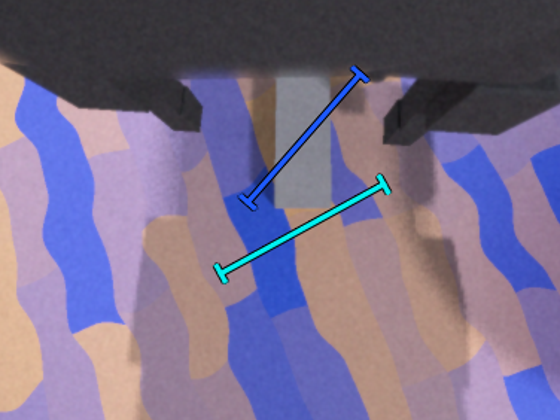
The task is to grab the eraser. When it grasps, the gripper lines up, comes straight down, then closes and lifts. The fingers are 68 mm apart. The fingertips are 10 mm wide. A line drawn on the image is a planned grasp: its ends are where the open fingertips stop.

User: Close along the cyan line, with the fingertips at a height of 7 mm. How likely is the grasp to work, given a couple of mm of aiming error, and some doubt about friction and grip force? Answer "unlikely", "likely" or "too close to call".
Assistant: unlikely
